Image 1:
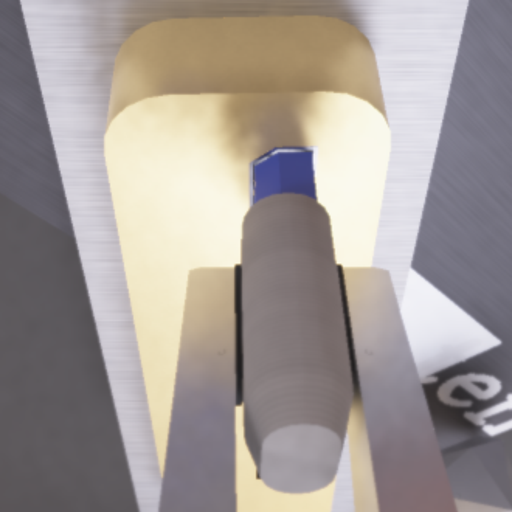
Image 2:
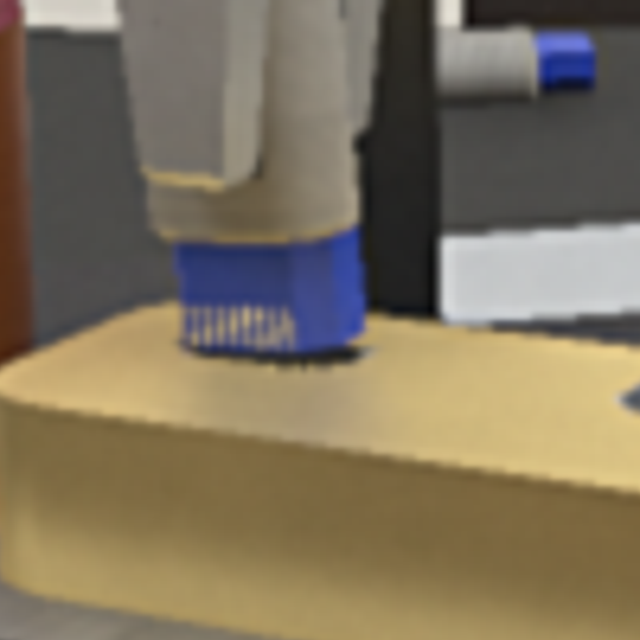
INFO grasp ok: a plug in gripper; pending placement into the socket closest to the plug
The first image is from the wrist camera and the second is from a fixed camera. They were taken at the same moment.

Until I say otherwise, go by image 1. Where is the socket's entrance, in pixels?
(281, 193)
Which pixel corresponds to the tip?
(280, 196)
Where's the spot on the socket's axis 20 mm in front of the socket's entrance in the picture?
(288, 300)
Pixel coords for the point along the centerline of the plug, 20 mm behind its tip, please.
(288, 295)
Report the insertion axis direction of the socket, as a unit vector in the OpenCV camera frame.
[0.00, -0.76, 0.65]
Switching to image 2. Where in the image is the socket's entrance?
(268, 350)
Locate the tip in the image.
(265, 341)
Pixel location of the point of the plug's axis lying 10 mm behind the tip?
(255, 234)
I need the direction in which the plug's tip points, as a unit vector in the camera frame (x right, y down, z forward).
[0.11, 0.99, 0.12]
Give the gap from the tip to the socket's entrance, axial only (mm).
0.8
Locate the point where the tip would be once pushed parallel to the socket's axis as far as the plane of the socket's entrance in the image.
(266, 350)
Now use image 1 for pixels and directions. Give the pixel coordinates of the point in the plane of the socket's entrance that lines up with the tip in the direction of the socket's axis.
(280, 192)
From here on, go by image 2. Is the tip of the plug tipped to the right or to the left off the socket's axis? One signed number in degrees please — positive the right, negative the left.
4.0
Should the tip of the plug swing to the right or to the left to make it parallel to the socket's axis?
left
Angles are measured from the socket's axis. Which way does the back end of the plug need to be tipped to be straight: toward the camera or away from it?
The back end needs to be tipped toward the camera.
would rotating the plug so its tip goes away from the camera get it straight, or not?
yes
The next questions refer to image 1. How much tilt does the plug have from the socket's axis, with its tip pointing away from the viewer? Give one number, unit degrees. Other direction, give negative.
4.7
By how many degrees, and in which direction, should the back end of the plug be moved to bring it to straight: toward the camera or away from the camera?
4.7°, away from the camera
